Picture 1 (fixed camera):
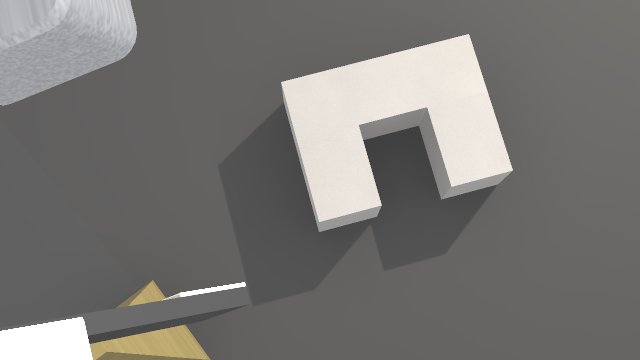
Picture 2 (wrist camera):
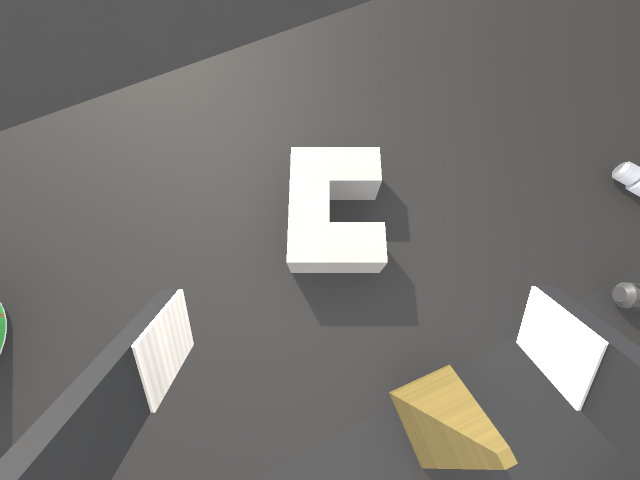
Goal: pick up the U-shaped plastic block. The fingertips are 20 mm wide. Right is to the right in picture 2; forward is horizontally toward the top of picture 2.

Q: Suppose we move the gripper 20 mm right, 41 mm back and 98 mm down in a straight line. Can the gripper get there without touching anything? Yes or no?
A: No
